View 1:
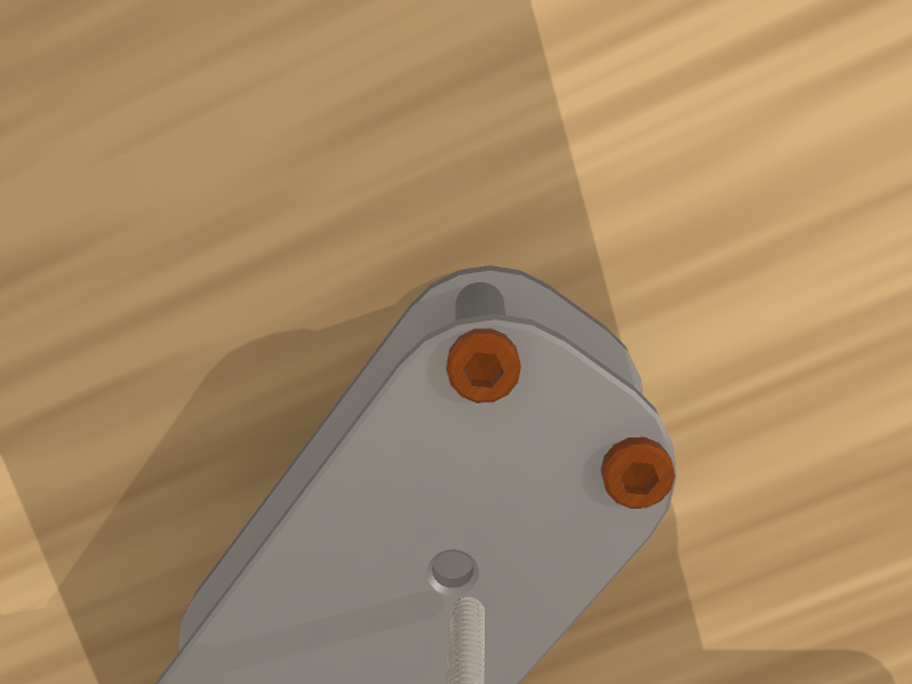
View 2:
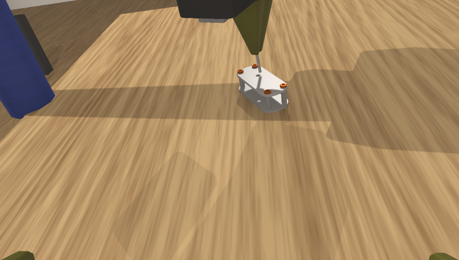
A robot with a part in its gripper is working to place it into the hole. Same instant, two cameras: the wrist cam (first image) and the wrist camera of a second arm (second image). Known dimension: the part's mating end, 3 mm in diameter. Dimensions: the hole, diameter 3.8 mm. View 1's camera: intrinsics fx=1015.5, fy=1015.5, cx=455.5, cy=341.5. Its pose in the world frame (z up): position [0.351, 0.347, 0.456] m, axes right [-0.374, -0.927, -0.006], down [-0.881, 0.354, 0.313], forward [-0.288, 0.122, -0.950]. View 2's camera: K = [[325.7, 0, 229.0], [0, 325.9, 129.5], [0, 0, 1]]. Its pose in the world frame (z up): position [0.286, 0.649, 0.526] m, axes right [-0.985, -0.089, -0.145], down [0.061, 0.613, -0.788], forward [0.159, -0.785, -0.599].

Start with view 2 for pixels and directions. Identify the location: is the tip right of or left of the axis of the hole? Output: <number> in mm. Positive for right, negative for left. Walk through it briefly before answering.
Tip at [260, 72], hole at [258, 75]
Gap along the axis ≈ 3.1 mm
Pushed straight in, it lands at [260, 75]
Its miss has a component of 2.4 px right
Scale that way ≈ 1.04 px/mm
Offset = 2.4 / 1.04 = 2.3 mm
Answer: 2.3
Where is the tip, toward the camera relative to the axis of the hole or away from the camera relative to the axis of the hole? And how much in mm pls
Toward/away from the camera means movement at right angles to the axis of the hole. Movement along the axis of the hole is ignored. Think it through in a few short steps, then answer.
View 2: tip at [260, 72], hole at [258, 75]
View 1: tip at [468, 610], hole at [452, 572]
Let g be the gap along the axis, d the offset away from view 2's camera, and s the offset to the right in view 2
s ≈ 2.3 mm
In view 2 it looks 2.9 mm out along the axis: 0.88 g + 0.47 d = 2.9
In view 1 it looks 1.4 mm across the axis (right is positive): 0.89 d + 0.45 s = 1.4
Solving: g = 3.1 mm, d = 0.4 mm
Answer: away, 0.4 mm
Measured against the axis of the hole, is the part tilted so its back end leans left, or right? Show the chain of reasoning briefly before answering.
Tip at [260, 72]
10 mm back along its center line: [258, 62]
If it were straight, that would be at [259, 62]
The difference has a component of 0.9 px left
At about 1.06 px/mm, that's 0.9 / 1.06 = 0.8 mm
Its back end leans asin(0.8 / 10) = 5° that way, so its tip points right
Answer: left
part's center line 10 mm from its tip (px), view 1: [465, 672]
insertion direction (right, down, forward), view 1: [0.01, -0.31, 0.95]
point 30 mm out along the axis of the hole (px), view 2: [255, 46]
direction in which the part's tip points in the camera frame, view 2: [0.23, 0.78, 0.58]
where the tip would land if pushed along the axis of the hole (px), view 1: [467, 591]
